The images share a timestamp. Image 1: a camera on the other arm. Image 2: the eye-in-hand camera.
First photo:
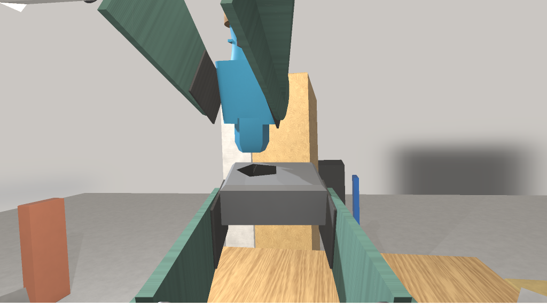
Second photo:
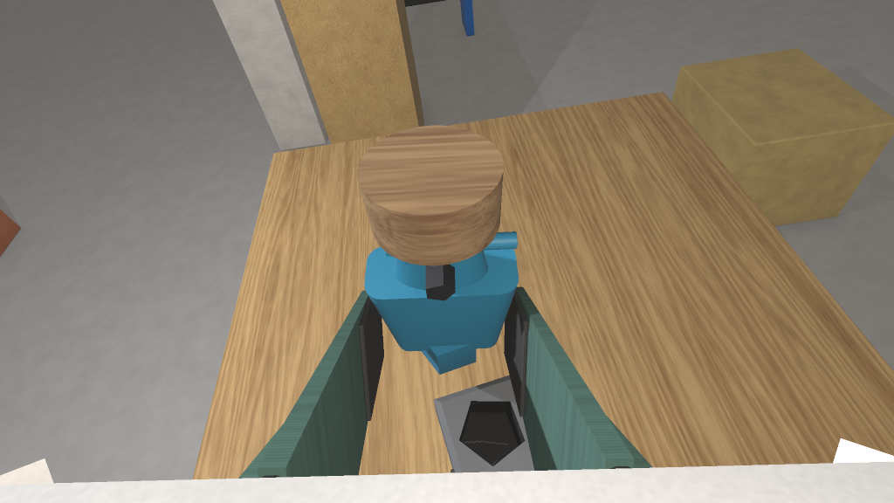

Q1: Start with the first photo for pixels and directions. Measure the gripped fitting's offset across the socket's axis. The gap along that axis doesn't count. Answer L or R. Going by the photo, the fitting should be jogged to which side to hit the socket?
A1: R
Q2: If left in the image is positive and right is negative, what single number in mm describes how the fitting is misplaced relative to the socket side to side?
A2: +3 mm
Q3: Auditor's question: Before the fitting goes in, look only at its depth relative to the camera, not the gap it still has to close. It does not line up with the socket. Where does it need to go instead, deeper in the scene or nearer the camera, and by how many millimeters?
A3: Nearer the camera, 25 mm
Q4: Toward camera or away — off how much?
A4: 25 mm away from the camera.
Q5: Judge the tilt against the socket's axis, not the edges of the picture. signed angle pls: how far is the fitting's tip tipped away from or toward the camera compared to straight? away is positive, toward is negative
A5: -5°
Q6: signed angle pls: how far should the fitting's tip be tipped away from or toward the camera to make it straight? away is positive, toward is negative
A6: +5°
